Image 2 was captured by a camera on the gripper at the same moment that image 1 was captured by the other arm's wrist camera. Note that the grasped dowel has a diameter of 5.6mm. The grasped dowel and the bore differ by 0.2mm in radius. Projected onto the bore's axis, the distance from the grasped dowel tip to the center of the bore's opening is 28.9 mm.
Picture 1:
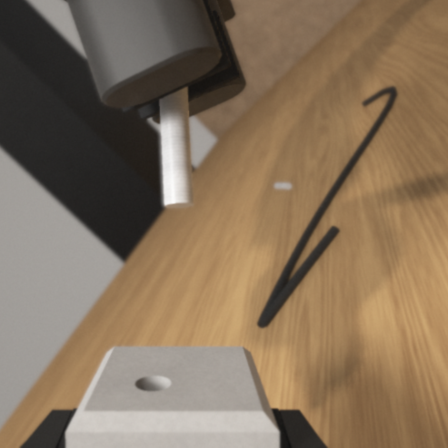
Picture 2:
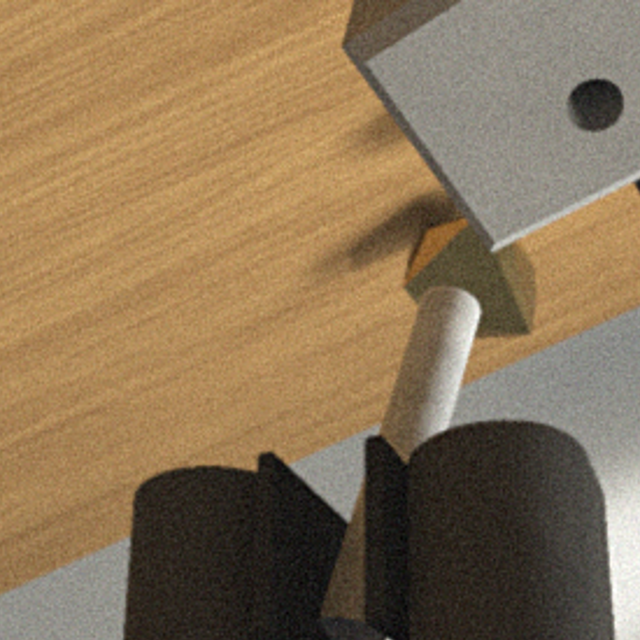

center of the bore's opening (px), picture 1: [153, 383]
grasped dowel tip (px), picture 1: [179, 205]
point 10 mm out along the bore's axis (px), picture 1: [152, 323]
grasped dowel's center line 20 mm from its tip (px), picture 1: [174, 105]
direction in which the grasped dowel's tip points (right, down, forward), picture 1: [0.05, 0.99, -0.15]
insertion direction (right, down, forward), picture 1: [0.00, 1.00, 0.07]
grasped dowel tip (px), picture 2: [450, 307]
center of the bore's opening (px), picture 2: [594, 105]
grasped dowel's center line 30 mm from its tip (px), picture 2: [364, 589]
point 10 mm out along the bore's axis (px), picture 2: [595, 159]
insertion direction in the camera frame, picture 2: [0.12, -0.78, 0.62]
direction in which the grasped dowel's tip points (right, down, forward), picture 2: [0.26, -0.85, 0.45]
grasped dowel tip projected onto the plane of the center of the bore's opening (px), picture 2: [469, 135]
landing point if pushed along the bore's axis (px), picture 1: [179, 354]
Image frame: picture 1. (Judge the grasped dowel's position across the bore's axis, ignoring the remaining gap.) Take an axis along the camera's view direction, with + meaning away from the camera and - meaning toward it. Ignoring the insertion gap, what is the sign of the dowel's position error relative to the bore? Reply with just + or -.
+
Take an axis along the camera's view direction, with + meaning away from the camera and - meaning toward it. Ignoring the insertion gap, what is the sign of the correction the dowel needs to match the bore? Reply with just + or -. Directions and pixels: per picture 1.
-
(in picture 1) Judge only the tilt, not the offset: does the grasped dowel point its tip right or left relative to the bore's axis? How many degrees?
right, 2 degrees
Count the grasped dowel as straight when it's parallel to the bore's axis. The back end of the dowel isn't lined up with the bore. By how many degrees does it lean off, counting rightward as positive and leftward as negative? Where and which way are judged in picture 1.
-2°
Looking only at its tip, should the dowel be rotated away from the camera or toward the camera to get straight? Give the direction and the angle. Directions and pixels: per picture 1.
Away from the camera, 13°
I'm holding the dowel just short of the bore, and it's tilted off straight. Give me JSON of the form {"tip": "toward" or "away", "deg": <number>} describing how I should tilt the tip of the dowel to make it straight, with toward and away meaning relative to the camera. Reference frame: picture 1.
{"tip": "away", "deg": 13}
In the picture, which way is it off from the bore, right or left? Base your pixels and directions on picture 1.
right
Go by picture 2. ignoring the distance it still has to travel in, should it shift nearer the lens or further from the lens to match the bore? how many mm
nearer the lens, 3.5 mm
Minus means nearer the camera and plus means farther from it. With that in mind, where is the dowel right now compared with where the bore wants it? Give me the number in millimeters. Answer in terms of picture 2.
+3.5 mm
